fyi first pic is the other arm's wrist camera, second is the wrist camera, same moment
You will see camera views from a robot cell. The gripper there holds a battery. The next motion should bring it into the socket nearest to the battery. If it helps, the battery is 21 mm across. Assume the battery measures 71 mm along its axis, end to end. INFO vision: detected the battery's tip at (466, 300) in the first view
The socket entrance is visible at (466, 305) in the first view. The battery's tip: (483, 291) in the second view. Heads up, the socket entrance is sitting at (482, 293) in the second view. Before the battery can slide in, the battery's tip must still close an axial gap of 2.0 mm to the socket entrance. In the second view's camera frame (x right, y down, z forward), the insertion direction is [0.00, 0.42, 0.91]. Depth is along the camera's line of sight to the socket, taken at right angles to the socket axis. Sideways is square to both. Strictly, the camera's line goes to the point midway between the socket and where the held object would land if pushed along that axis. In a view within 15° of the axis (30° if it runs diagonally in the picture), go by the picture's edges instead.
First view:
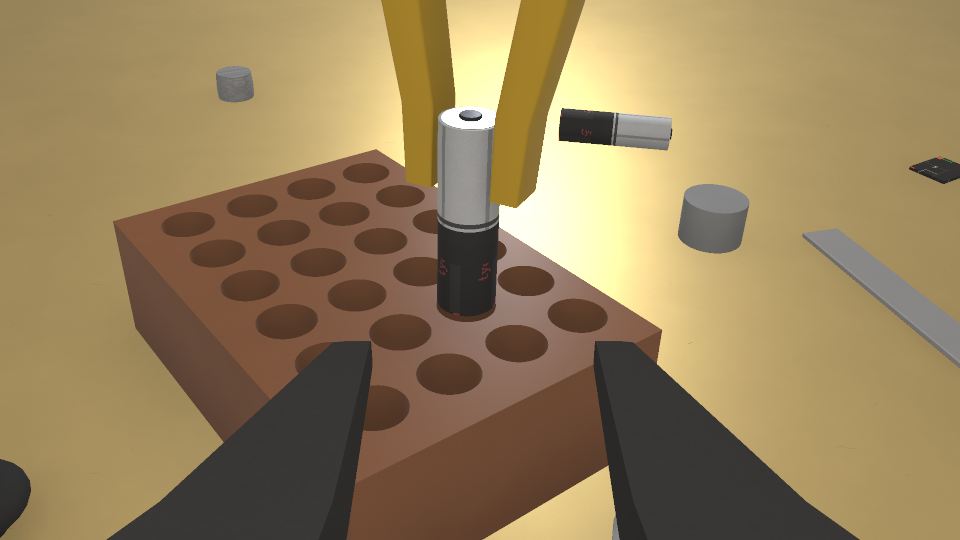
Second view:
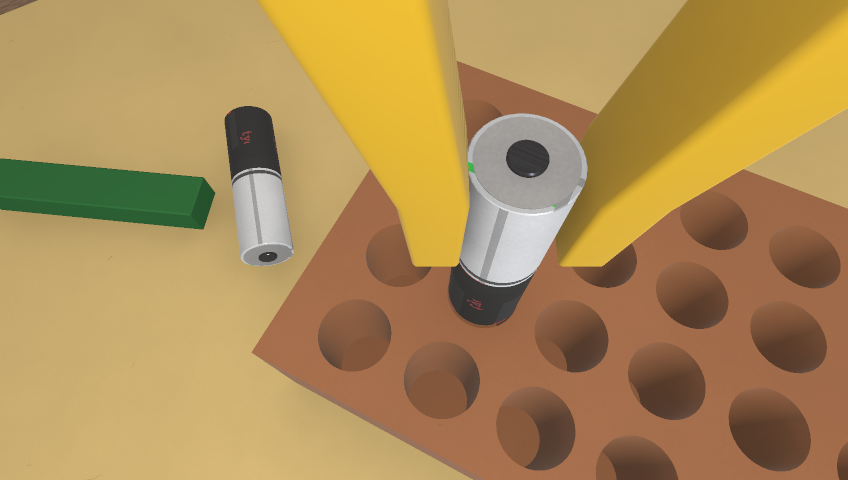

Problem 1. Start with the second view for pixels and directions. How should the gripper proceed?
It's lined up and straight, so slide it straight in.
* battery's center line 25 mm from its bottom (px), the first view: (467, 240)
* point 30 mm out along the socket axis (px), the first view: (467, 232)
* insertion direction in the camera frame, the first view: [-0.03, 0.85, 0.53]
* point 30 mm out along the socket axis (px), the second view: (495, 255)
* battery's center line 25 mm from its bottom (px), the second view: (493, 259)
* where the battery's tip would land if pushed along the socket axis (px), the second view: (482, 293)
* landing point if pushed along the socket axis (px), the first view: (466, 305)
